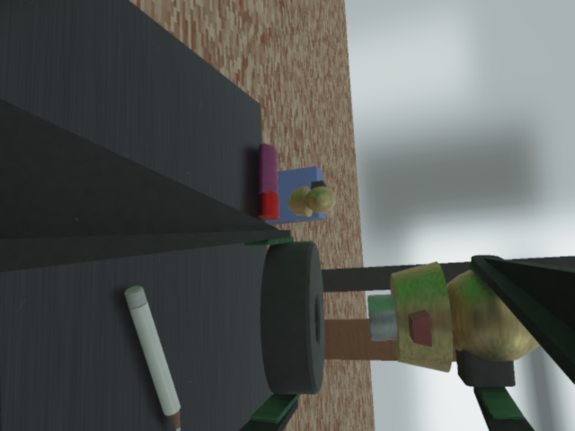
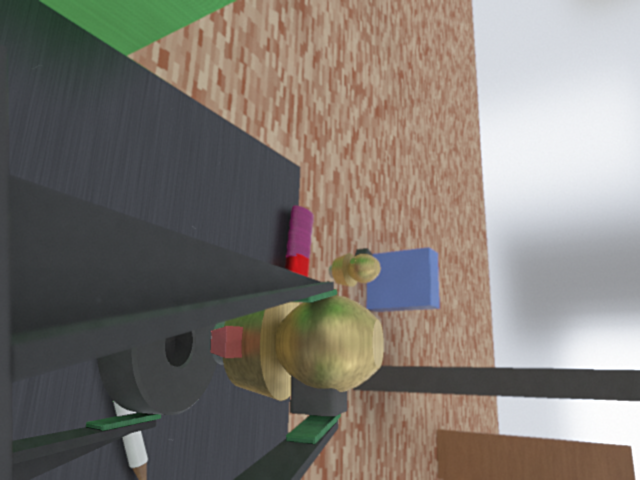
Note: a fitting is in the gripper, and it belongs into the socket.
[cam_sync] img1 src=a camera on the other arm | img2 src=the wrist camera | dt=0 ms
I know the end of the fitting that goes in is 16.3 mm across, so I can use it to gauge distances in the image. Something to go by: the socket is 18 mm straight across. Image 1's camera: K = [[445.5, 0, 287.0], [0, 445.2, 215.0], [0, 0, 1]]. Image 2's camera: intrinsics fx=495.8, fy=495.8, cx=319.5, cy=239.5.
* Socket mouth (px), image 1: (317, 319)
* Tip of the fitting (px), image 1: (368, 317)
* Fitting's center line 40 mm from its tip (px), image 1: (484, 314)
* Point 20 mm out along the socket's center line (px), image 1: (372, 319)
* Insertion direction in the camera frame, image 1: [-0.99, 0.05, 0.16]
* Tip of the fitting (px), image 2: (221, 341)
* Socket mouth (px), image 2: (181, 342)
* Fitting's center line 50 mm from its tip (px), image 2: (353, 343)
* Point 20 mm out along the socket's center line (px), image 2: (226, 344)
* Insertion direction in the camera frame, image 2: [-0.94, 0.04, 0.34]
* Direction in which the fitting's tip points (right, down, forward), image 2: [-0.94, 0.06, 0.33]
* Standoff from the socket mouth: 18.8 mm
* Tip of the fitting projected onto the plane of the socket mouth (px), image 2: (178, 340)
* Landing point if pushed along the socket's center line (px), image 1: (317, 318)
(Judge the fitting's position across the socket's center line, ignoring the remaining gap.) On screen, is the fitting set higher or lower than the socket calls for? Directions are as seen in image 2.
higher
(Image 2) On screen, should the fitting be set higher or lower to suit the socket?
lower
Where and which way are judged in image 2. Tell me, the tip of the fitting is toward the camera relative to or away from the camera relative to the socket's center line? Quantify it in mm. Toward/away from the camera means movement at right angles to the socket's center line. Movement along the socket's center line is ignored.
Toward, 1.7 mm
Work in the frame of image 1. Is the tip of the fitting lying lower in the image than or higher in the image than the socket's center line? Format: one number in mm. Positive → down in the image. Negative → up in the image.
-0.5
